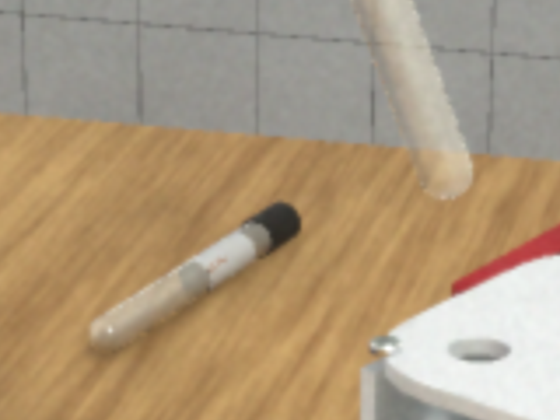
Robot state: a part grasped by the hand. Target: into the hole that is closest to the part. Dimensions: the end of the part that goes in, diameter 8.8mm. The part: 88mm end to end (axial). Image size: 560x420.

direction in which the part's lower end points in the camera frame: [0.31, 0.91, 0.27]
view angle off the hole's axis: 66.2°
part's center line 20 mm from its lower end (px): (410, 78)
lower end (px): (453, 195)
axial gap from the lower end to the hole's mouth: 27.3 mm
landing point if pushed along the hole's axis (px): (449, 355)
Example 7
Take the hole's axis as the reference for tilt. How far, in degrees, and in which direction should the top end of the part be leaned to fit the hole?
21.2° to the right
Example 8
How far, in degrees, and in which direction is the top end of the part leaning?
21.2° to the left
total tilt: 21.8°
